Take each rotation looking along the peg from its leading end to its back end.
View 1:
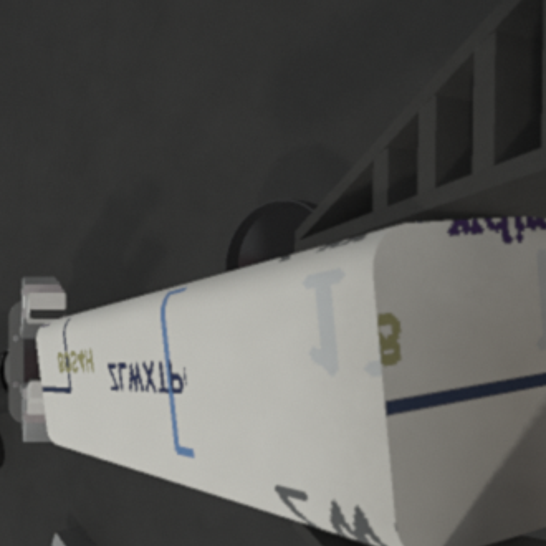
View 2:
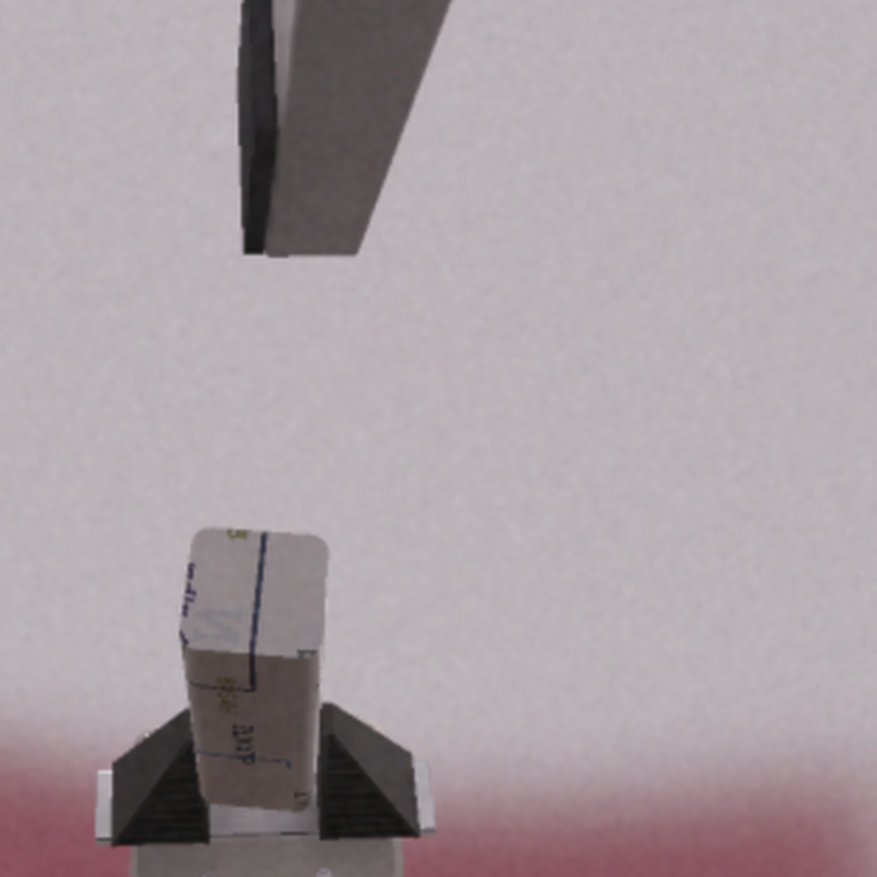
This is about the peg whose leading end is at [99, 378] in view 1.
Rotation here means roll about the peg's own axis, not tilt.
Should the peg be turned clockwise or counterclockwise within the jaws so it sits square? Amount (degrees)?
7° counterclockwise
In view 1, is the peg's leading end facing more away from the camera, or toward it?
away
